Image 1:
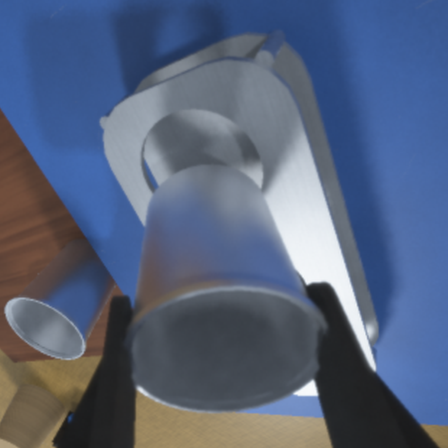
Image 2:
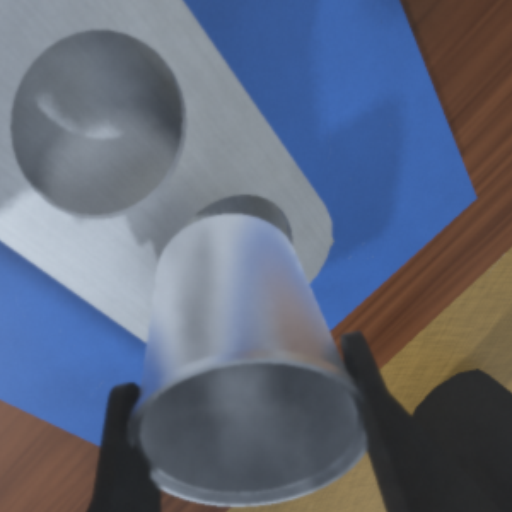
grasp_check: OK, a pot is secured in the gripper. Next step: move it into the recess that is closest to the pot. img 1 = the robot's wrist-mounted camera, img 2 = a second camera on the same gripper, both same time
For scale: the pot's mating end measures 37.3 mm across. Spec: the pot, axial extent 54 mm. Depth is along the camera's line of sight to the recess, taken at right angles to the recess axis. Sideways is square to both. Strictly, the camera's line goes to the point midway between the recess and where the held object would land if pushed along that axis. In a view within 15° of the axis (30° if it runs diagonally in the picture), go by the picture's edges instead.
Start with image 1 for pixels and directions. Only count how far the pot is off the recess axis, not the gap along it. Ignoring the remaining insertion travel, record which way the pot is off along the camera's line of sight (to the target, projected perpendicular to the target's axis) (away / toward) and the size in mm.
Away, 3.8 mm
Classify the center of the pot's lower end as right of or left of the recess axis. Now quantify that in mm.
Right, 9.0 mm
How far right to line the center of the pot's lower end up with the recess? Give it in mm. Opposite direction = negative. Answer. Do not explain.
-9.0
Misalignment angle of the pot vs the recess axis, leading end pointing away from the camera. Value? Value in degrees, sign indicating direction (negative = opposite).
9
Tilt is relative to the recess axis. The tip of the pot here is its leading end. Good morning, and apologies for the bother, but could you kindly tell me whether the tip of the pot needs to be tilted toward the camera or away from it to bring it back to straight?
Toward
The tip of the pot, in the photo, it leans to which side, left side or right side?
left
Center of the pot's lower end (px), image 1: (205, 217)
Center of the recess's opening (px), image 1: (199, 171)
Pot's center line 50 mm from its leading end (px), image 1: (222, 345)
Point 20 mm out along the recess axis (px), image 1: (179, 205)
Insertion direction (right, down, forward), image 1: [0.36, -0.67, 0.65]
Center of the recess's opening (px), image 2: (230, 263)
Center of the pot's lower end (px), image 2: (226, 276)
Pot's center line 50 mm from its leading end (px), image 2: (246, 427)
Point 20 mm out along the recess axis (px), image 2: (263, 296)
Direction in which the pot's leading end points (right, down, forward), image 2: [0.00, -0.70, 0.72]
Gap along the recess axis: 14.3 mm
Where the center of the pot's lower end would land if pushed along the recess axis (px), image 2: (205, 253)
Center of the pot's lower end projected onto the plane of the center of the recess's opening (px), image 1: (218, 193)
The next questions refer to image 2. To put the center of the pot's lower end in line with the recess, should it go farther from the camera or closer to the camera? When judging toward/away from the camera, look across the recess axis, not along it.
Farther
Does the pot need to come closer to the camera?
No.
